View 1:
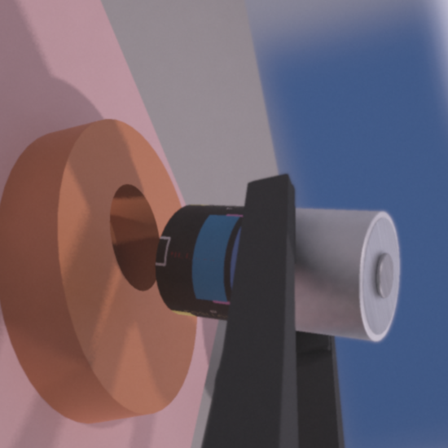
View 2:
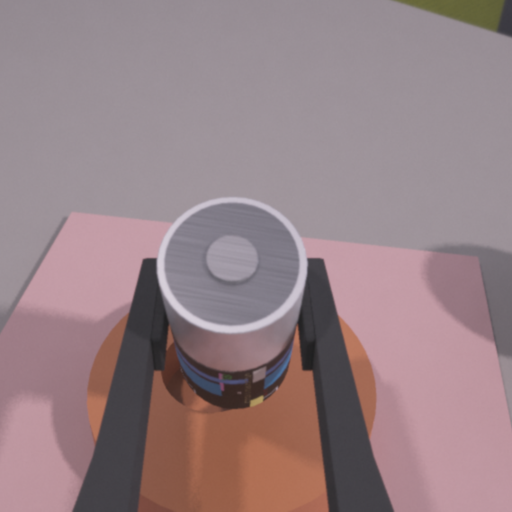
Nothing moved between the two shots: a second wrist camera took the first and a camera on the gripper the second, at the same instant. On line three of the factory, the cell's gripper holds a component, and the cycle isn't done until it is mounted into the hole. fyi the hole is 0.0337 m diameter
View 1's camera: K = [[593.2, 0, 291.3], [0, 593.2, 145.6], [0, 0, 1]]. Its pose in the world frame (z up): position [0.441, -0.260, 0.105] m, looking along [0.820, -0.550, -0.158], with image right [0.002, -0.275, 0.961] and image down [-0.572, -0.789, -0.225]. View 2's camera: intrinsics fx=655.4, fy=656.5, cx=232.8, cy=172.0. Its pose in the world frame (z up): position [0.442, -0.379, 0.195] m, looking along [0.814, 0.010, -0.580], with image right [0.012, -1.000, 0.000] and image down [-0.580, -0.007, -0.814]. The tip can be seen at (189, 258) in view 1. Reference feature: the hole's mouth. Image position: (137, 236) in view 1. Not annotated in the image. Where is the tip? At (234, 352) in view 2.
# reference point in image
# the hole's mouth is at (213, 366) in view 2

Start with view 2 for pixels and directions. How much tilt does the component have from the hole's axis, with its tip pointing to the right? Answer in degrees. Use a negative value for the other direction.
+1
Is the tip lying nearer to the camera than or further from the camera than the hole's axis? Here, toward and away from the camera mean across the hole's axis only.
nearer
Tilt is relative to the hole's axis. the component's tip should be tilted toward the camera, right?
yes
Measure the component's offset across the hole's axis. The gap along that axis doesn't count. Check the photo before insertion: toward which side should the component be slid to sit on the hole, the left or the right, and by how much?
The left, 6.4 mm
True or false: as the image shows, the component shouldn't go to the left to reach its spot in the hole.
False
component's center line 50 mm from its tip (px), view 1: (342, 271)
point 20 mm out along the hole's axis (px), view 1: (197, 223)
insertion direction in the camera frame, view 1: [-0.96, 0.22, 0.16]
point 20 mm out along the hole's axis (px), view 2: (212, 323)
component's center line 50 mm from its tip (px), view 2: (232, 281)
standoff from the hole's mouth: 1.60 cm
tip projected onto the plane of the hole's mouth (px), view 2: (234, 385)
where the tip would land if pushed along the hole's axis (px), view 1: (141, 268)
